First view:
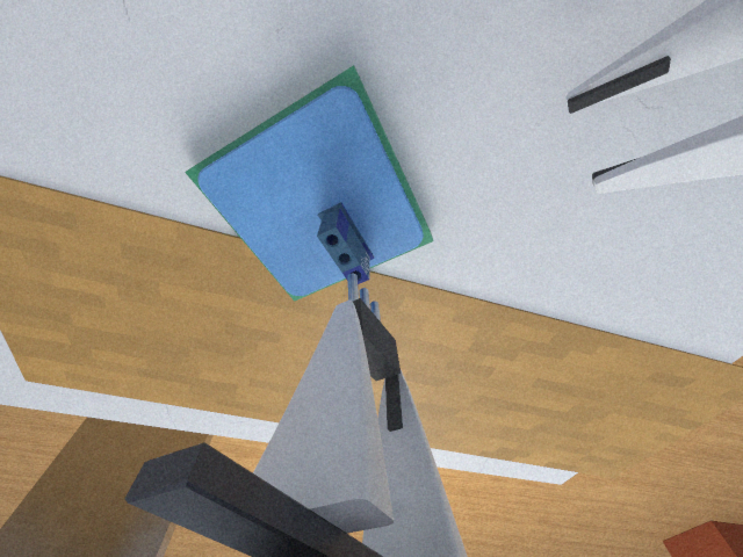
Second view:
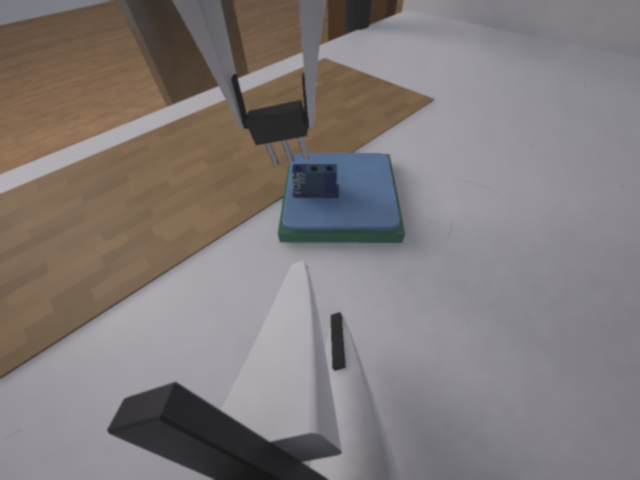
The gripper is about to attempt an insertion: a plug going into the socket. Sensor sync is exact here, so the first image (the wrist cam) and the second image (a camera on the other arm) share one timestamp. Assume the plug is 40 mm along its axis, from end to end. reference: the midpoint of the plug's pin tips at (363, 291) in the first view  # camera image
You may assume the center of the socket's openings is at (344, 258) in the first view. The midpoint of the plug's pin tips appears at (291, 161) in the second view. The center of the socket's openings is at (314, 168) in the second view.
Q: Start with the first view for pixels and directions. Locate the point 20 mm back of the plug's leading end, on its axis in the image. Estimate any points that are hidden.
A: (366, 322)

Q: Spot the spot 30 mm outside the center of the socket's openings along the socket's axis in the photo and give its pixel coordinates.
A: (339, 295)

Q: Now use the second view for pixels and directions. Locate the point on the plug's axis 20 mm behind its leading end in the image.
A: (282, 137)

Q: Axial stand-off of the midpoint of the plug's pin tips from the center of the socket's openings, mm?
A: 9 mm

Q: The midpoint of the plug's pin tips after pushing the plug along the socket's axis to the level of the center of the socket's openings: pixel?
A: (292, 170)

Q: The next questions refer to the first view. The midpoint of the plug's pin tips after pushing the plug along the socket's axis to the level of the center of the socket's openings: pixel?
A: (364, 281)

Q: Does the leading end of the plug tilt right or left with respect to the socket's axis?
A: Left

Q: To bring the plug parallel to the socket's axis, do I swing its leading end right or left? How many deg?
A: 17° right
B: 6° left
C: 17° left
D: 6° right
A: D

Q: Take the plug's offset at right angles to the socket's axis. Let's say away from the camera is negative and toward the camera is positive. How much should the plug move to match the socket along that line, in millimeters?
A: +13 mm

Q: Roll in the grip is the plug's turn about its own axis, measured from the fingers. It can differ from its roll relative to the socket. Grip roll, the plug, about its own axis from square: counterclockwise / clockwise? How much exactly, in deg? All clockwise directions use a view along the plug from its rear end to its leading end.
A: 0°

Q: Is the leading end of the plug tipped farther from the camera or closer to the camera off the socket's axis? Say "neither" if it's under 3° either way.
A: Closer

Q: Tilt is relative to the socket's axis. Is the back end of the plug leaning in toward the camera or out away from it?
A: away

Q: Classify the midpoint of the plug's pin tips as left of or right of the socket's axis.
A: Right

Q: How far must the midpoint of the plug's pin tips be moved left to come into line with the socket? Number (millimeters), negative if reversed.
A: 11

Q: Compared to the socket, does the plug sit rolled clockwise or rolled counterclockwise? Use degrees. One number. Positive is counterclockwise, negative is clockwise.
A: 0

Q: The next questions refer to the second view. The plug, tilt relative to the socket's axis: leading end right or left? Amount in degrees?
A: 10° right

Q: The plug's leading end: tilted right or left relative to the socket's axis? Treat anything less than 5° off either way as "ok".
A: Right
